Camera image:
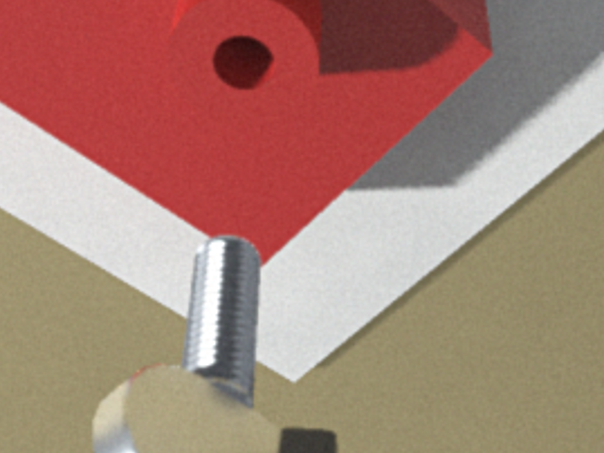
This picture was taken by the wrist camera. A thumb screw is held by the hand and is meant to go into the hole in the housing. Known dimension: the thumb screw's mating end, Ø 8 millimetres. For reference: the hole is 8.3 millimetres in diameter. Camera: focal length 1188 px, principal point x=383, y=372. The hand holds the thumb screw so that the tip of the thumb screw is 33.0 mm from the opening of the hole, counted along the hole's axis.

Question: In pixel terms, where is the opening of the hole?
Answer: x=243, y=63

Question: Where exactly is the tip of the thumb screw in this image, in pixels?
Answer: x=228, y=259

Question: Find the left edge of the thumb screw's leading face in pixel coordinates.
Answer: x=195, y=255

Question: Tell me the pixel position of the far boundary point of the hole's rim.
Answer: x=240, y=89

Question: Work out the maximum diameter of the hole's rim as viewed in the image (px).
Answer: 63 px

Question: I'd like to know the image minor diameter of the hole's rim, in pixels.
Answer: 54 px

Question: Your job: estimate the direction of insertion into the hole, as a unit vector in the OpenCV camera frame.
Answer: [-0.01, -0.71, 0.70]

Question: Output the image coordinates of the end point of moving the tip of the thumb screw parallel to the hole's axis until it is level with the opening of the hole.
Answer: x=247, y=105

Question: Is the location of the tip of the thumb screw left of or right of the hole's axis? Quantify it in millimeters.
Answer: right, 1.3 mm

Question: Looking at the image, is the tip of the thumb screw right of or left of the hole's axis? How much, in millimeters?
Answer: right, 1.3 mm

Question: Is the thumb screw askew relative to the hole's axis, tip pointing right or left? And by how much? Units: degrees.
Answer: left, 2°

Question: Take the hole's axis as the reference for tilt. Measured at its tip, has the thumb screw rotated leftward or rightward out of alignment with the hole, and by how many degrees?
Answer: Leftward, 2°

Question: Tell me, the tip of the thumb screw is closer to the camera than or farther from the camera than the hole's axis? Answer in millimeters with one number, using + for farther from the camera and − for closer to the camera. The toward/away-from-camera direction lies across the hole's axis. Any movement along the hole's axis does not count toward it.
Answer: 6.5

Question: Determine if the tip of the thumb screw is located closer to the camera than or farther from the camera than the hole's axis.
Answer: farther
